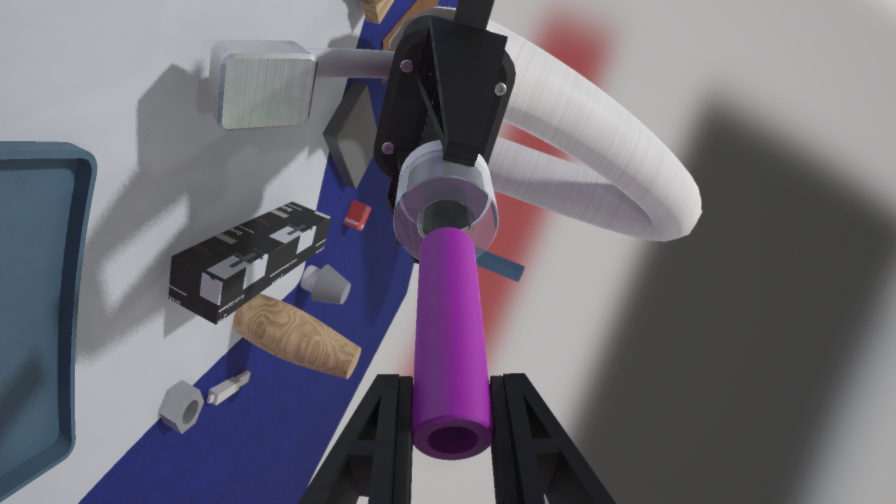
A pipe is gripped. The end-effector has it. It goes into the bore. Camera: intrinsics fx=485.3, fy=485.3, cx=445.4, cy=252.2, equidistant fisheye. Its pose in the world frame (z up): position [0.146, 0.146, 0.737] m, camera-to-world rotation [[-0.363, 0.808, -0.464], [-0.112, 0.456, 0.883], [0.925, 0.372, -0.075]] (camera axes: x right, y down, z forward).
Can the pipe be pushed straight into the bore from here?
Yes. It's lined up and straight, so guide it straight in.
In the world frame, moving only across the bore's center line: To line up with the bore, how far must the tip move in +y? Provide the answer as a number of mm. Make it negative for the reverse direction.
0
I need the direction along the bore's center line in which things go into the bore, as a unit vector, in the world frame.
[-0.83, 0.47, -0.29]
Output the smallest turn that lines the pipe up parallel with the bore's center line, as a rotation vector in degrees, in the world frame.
[0, 0, 0]
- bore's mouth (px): (446, 223)
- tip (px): (447, 250)
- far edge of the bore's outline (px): (446, 245)
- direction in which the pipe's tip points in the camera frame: [-0.01, -0.57, 0.82]
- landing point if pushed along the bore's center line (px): (446, 223)
